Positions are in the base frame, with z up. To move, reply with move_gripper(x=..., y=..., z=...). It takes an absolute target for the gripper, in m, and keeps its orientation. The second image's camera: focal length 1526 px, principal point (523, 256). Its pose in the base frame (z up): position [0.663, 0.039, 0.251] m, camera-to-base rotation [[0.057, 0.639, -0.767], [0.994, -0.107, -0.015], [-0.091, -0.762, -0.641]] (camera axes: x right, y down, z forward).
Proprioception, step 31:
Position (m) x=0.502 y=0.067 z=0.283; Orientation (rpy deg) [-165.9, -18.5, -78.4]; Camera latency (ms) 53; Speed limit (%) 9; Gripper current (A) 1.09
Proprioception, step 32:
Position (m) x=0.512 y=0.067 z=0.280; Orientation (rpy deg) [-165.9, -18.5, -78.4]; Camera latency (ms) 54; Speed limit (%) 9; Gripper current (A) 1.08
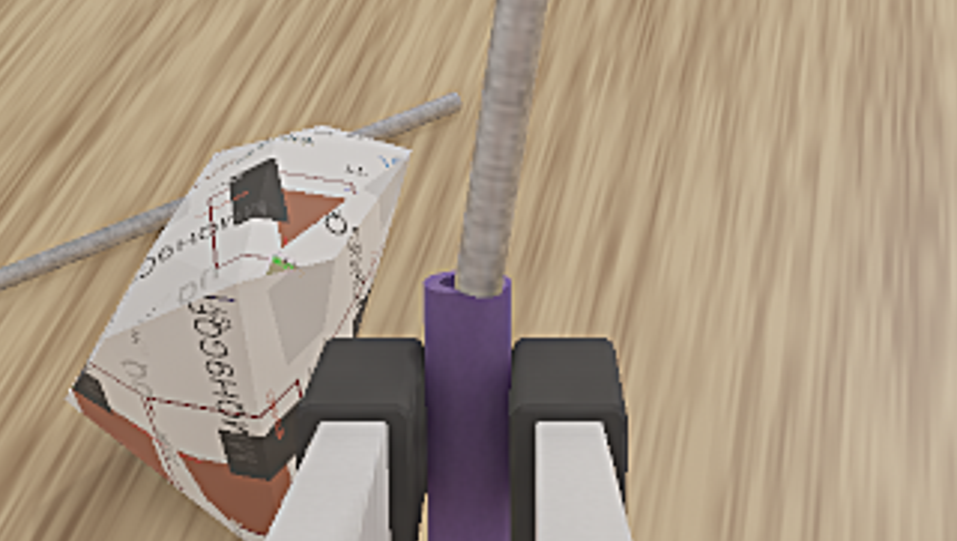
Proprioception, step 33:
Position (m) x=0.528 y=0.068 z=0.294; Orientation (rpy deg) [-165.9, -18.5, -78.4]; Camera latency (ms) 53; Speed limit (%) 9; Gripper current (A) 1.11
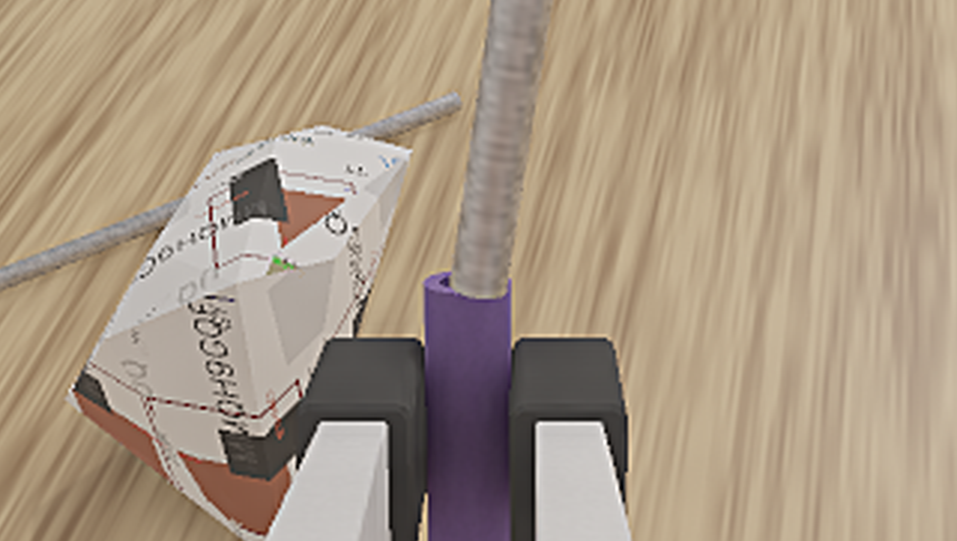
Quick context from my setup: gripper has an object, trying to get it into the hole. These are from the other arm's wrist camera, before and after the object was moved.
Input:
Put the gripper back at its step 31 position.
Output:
move_gripper(x=0.502, y=0.067, z=0.283)
